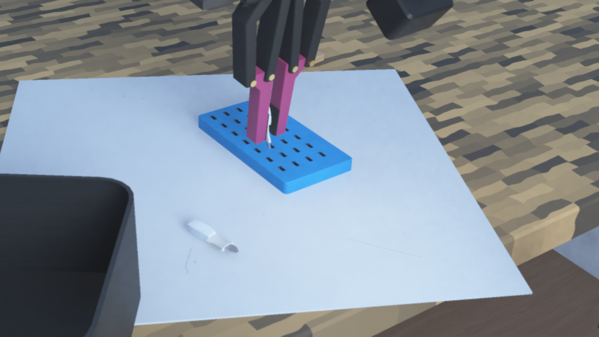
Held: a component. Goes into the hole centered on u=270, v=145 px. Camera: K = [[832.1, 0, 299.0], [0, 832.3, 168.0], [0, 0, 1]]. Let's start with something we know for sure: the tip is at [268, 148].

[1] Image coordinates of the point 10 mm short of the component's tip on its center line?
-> [267, 137]
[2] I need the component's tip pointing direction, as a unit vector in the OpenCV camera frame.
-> [0.08, 0.79, 0.60]
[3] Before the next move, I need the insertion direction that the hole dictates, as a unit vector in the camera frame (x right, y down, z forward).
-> [-0.05, 0.85, 0.52]
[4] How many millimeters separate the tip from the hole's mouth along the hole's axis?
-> 6 mm
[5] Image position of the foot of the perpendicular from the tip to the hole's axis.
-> [271, 138]
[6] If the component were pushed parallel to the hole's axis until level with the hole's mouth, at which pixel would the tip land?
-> [268, 156]
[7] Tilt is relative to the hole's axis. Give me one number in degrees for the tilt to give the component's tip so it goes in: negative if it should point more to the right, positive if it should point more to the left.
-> +7°
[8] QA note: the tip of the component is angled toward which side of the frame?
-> Right
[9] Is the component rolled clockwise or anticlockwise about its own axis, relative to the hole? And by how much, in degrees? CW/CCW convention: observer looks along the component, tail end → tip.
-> Unclear from this view: probably between 27 degrees clockwise and 31 degrees anticlockwise. I'd look again from closer, or from another side.
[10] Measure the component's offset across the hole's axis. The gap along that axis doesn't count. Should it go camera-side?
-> No.
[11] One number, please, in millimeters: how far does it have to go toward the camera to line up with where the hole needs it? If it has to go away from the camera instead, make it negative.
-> -15 mm
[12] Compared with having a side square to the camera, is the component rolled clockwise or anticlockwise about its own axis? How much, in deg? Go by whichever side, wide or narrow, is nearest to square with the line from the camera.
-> Can't tell exactly from this view: probably between 21 degrees clockwise and 37 degrees anticlockwise. A closer look or another angle would help.
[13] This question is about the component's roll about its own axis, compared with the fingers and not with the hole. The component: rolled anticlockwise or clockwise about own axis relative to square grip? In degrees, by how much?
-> Can't tell exactly from this view: somewhere between 72 degrees clockwise and 14 degrees clockwise. A closer look or another angle would help.
